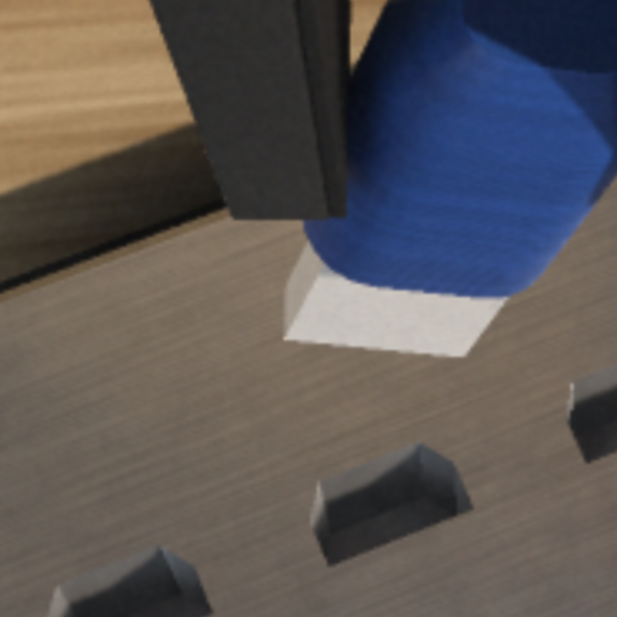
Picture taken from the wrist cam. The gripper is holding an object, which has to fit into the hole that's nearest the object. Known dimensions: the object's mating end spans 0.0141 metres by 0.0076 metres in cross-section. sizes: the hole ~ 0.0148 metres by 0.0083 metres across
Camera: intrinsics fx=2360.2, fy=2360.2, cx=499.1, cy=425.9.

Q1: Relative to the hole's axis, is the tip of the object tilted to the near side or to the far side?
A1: Far side
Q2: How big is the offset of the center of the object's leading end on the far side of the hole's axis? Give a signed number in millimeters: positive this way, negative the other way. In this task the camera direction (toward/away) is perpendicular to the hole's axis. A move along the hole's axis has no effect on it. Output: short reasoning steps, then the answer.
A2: Tip at [374, 303], hole at [385, 499]
Gap along the axis ≈ 43.7 mm
Pushed straight in, it lands at [397, 483]
Its miss has a component of 14.1 px to the far side
Scale that way ≈ 10.03 px/mm
Offset = 14.1 / 10.03 = 1.4 mm
Answer: +1.4
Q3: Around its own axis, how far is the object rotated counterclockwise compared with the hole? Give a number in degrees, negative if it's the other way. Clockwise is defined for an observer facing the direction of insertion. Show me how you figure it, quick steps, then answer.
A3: Across its tip, its midline runs from [285, 294] to [462, 313]
Matched to the hole, that would run from [291, 328] to [456, 280]
So it's rolled about 23° clockwise
Answer: -23
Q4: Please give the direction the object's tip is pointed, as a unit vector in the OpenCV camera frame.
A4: [-0.27, 0.31, 0.91]
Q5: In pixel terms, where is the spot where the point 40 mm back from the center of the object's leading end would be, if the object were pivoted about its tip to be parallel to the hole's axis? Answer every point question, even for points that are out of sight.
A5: [342, 50]
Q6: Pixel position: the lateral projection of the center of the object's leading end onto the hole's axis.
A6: [359, 322]
